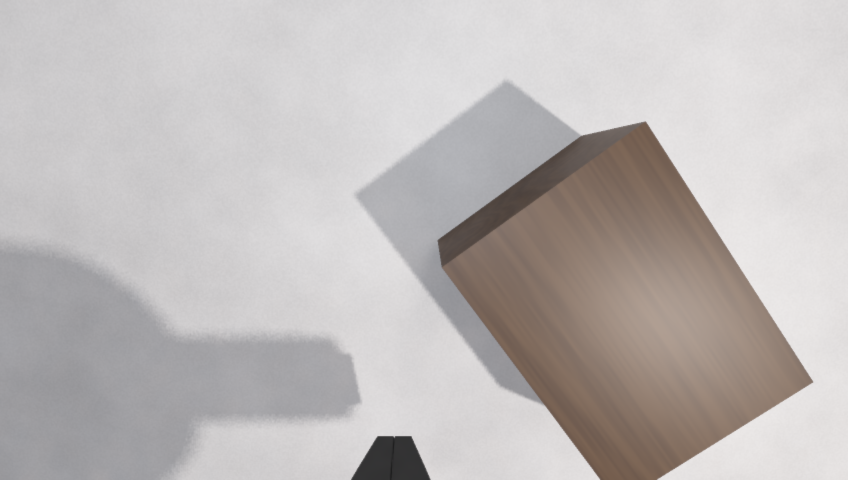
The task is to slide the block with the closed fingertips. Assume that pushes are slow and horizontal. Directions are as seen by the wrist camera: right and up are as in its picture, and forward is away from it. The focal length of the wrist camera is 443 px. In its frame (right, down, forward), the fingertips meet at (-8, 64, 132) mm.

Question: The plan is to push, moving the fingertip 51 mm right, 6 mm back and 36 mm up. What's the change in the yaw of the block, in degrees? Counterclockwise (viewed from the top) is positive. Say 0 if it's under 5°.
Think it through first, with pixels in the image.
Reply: The push goes from (395, 454) to (572, 339).
In the image, it goes mostly right.
The center of mass is at (597, 300). Projected to the push's height, it's at (610, 310).
The push's line passes through the center of mass.
Pushing right, through the center of mass, slides it with almost no turn.
Answer: 0
